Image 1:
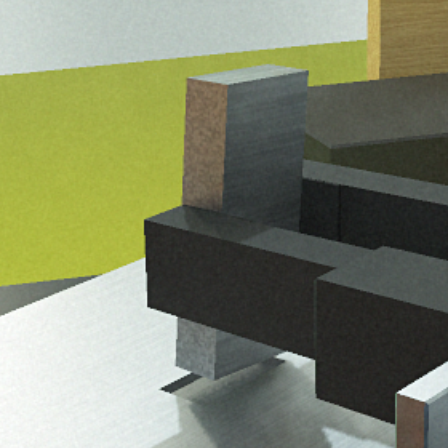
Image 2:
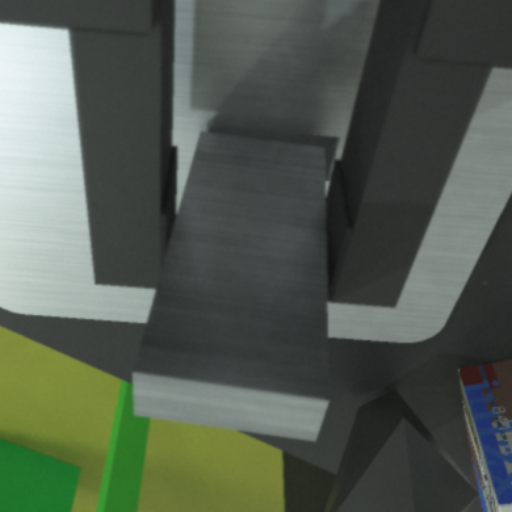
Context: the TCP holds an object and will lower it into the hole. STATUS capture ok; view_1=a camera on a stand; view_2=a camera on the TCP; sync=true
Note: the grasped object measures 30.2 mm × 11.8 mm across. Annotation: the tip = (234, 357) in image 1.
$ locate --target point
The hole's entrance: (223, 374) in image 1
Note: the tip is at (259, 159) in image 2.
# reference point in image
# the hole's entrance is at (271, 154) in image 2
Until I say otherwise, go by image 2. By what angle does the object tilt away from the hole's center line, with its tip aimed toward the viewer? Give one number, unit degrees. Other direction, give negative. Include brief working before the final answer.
Tip at (259, 159)
50 mm back along its center line: (239, 312)
If it were straight, that would be at (261, 318)
The difference has a component of 5.7 px toward the viewer
At about 3.51 px/mm, that's 5.7 / 3.51 = 1.6 mm
Its back end leans asin(1.6 / 50) = 2° that way, so its tip points away from the viewer
So: -2

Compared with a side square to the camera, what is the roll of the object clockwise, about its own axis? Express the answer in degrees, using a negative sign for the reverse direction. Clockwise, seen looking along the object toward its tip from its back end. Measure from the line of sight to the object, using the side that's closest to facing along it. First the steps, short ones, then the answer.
Across its tip, its midline runs from (199, 151) to (320, 167)
Square to the camera, that would run from (199, 151) to (320, 167)
So it's rolled about 0°
So: 0

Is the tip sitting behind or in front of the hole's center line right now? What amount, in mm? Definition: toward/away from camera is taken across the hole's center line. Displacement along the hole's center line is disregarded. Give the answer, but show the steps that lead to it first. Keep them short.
Image 2: tip at (259, 159), hole at (271, 154)
Image 1: tip at (234, 357), hole at (223, 374)
Let g be the gap along the axis, d the offset away from image 2's camera, and s the offset to the right in image 2
s ≈ -3.0 mm
In image 2 it looks 1.1 mm out along the axis: 0.58 g + 0.82 d + 0.01 s = 1.1
In image 1 it looks 4.2 mm out along the axis: 0.91 g + 0.22 d - 0.36 s = 4.2
Solving: g = 3.7 mm, d = -1.3 mm
So: 1.3 mm in front

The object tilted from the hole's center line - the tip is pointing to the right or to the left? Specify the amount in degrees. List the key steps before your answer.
Tip at (259, 159)
50 mm back along its center line: (239, 312)
If it were straight, that would be at (261, 318)
The difference has a component of 21.0 px to the left
At about 5.43 px/mm, that's 21.0 / 5.43 = 3.9 mm
Its back end leans asin(3.9 / 50) = 4° that way, so its tip points to the right
So: 4° right

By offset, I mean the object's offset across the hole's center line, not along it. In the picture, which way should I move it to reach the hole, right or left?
right

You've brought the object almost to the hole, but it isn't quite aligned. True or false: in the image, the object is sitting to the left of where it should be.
True
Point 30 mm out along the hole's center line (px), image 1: (220, 259)
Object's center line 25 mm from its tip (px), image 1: (239, 260)
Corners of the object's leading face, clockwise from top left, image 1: (175, 366), (253, 336), (291, 349), (213, 380)
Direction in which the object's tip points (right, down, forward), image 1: [0.00, 0.97, 0.24]
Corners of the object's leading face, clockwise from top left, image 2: (200, 131), (325, 147), (316, 186), (198, 171)
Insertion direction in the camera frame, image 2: [0.03, -0.67, 0.75]
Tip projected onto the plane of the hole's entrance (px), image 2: (259, 150)
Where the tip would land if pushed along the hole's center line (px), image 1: (234, 371)
